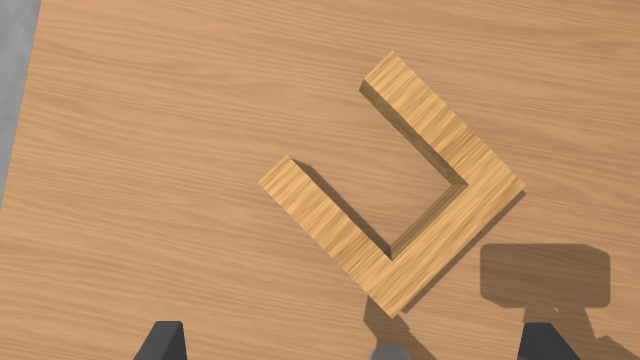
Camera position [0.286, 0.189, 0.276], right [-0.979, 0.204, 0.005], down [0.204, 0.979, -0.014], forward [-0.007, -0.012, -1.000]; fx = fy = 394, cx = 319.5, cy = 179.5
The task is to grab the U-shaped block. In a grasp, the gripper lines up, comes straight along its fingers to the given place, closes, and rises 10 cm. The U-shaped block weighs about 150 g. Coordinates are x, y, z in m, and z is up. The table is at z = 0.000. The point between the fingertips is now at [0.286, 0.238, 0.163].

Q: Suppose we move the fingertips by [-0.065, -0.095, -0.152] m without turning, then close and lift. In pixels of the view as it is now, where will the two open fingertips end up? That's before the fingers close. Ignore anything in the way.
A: [329, 98] and [468, 99]

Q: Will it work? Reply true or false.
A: true
